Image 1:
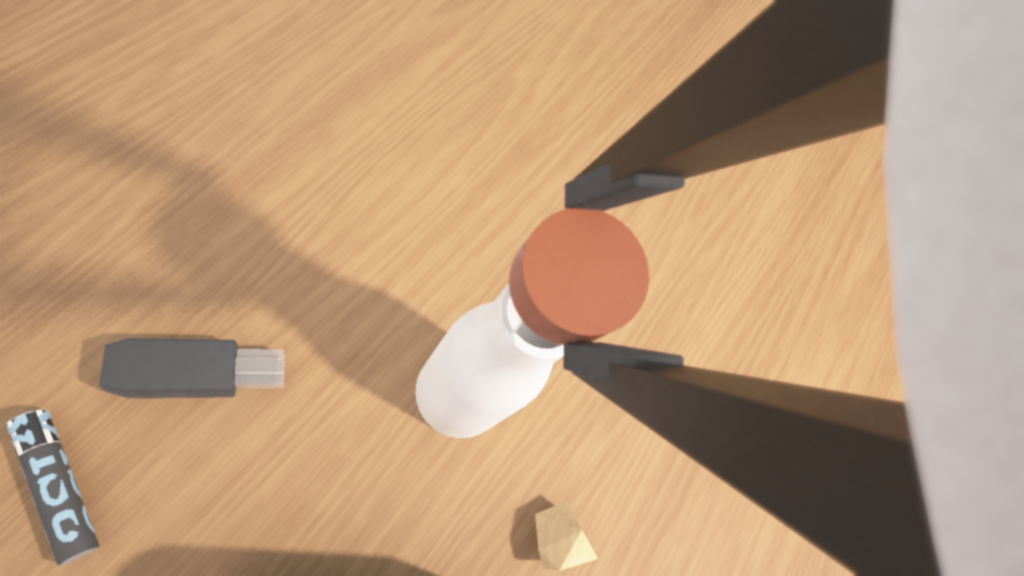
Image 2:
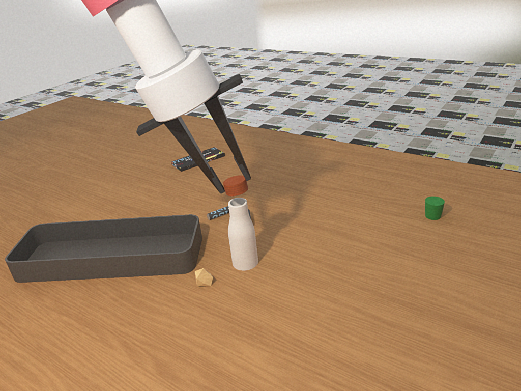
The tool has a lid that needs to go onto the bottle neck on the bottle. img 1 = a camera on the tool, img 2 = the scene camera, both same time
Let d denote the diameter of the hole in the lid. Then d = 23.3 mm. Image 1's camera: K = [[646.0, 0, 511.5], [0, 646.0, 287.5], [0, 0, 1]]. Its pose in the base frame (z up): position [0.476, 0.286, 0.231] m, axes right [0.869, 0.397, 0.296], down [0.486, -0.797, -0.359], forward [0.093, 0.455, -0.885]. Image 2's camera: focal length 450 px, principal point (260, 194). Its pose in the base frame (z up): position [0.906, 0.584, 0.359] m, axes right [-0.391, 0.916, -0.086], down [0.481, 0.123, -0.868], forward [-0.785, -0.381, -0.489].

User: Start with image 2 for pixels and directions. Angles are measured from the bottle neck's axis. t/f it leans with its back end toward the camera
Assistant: false
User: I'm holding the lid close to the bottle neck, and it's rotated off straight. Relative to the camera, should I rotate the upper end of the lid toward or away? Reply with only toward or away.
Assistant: toward
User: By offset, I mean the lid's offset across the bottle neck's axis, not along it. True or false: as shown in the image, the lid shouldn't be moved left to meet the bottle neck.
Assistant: False
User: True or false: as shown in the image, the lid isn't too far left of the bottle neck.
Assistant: True
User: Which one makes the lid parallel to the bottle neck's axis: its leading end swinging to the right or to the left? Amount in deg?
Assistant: 7 degrees left
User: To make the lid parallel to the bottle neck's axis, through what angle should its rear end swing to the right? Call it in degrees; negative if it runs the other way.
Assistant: 7
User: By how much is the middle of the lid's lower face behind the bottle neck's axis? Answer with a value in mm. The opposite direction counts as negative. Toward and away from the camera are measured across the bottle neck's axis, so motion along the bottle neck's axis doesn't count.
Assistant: -0.3
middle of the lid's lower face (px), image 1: (567, 285)
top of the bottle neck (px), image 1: (543, 313)
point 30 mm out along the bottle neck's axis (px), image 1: (592, 265)
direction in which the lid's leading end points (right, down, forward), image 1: [-0.22, 0.24, 0.95]
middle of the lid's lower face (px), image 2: (237, 190)
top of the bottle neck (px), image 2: (237, 202)
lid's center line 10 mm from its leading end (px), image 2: (235, 183)
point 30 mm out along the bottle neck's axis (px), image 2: (234, 179)
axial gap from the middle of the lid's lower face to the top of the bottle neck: 15.5 mm
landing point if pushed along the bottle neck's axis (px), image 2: (238, 202)
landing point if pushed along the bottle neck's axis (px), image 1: (544, 308)
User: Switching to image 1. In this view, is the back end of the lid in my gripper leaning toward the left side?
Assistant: Yes
